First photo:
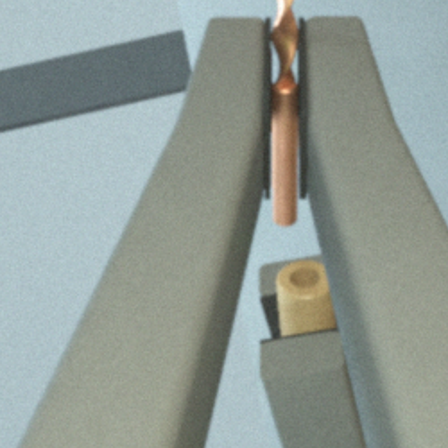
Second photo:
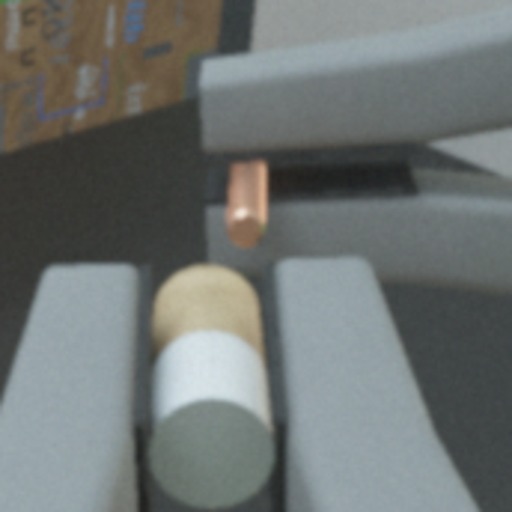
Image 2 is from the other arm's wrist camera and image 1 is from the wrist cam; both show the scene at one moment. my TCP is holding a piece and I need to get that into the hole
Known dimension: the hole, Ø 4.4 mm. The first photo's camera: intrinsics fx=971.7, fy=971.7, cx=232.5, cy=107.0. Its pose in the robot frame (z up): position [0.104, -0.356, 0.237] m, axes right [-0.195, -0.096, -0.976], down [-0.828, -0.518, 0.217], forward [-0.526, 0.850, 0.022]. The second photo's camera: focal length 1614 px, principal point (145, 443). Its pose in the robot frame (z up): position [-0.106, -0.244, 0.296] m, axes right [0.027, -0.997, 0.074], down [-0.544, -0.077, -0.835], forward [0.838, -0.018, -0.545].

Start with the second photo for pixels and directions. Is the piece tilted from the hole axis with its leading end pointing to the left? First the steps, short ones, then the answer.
Leading end at (245, 229)
20 mm back along its center line: (247, 172)
If it were straight, that would be at (238, 159)
The difference has a component of 8.1 px to the right
At about 10.31 px/mm, that's 8.1 / 10.31 = 0.8 mm
Its rear end leans asin(0.8 / 20) = 2° that way, so its leading end points to the left
Answer: Yes

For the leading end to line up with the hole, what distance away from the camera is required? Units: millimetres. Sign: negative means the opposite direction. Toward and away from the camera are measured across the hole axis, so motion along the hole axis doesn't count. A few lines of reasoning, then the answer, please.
The second photo: leading end at (245, 229), hole at (206, 313)
The first photo: leading end at (285, 220), hole at (304, 277)
Let g be the gap along the axis, d the offset away from the second photo's camera, and s the offset to the right in the second photo
s ≈ 3.7 mm
In the second photo it looks 7.0 mm out along the axis: 0.39 g - 0.92 d + 0.03 s = 7.0
In the first photo it looks 7.7 mm out along the axis: 0.74 g - 0.04 d - 0.67 s = 7.7
Solving: g = 13.7 mm, d = -1.7 mm
Answer: 1.7

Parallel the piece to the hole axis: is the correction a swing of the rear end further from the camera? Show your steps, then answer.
Leading end at (245, 229)
20 mm back along its center line: (247, 172)
If it were straight, that would be at (238, 159)
The difference has a component of 13.5 px further from the camera
At about 9.94 px/mm, that's 13.5 / 9.94 = 1.4 mm
Its rear end leans asin(1.4 / 20) = 4° that way, so its leading end points nearer to the camera
Answer: No
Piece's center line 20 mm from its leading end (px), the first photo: (284, 97)
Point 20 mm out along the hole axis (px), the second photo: (203, 227)
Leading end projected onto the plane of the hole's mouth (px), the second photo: (252, 288)
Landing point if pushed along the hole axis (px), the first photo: (291, 295)

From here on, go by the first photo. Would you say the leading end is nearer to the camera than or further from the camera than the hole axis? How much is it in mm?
Nearer, 3.6 mm
